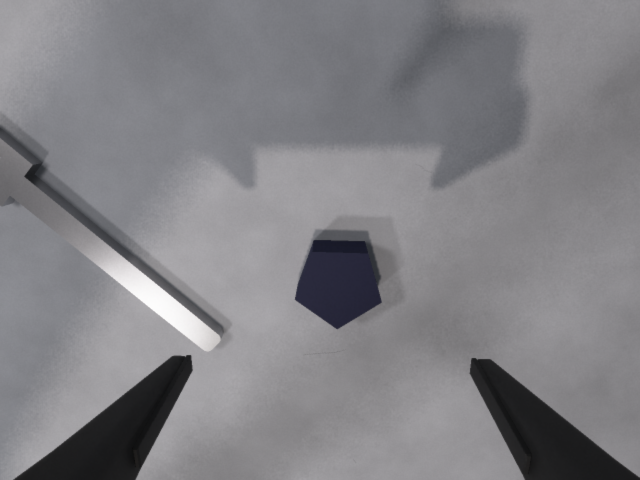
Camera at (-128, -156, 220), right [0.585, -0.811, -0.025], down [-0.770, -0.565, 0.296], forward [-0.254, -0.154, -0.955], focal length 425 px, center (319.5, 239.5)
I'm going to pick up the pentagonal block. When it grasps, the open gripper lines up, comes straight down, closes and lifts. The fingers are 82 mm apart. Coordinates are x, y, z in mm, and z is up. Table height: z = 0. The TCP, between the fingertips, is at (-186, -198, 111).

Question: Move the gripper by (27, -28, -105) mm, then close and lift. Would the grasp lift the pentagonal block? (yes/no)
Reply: no

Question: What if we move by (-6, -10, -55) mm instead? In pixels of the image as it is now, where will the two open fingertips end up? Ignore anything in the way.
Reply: (245, 311) and (439, 312)

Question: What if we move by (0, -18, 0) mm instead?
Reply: (243, 393) and (516, 396)

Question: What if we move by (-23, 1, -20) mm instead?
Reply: (173, 373) and (404, 376)

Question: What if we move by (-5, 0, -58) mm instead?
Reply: (228, 293) and (419, 295)
